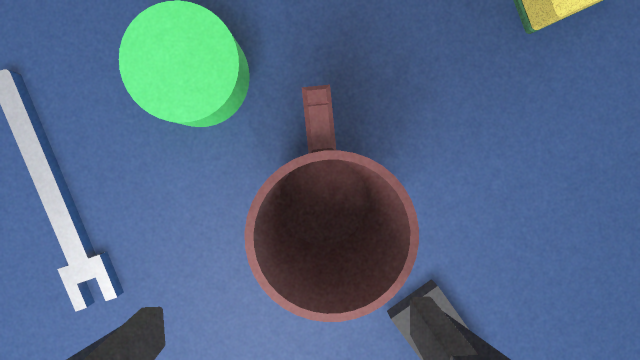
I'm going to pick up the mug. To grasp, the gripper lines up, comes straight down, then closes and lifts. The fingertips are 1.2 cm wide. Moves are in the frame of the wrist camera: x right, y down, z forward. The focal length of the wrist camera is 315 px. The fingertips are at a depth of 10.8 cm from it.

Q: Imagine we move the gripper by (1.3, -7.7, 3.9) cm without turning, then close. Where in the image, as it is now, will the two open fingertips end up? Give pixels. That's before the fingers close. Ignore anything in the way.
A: (233, 121) and (413, 117)

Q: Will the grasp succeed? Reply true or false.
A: true

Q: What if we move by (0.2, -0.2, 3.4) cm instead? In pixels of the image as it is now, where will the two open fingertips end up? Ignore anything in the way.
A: (206, 287) and (391, 280)

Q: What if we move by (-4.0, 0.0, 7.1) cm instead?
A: (155, 267) and (303, 262)

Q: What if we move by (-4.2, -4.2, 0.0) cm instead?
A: (42, 204) and (289, 197)
